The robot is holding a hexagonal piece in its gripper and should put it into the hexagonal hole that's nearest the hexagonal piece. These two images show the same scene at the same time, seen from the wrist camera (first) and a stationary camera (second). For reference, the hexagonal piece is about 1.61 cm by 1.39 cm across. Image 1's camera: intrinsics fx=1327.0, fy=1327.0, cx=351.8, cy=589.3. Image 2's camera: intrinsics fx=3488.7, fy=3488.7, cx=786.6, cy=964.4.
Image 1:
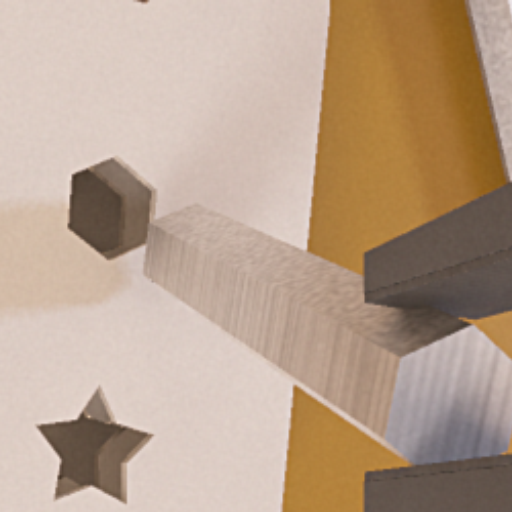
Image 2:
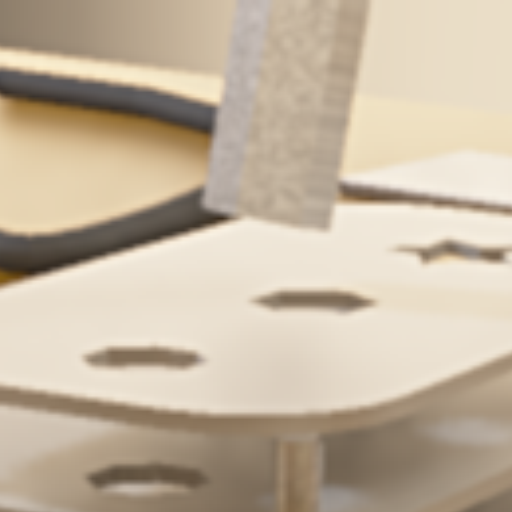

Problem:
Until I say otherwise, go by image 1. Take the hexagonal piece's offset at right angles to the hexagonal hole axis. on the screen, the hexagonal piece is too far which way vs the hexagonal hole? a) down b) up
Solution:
a

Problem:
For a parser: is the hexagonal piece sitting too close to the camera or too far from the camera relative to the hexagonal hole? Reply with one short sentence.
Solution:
It is too far from the camera.

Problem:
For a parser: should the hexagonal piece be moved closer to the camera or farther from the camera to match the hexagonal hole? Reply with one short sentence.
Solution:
It should be moved closer to the camera.

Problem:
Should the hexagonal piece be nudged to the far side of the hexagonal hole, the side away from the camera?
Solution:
No

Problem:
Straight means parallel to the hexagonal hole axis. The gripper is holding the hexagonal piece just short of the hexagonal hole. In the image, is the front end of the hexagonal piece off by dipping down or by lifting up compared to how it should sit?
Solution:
up

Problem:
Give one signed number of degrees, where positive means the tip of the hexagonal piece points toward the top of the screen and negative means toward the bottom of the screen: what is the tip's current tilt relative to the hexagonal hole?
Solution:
10

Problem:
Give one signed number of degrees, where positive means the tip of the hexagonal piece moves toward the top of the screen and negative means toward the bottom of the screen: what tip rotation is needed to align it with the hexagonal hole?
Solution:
-10

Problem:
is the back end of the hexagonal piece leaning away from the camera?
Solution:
no
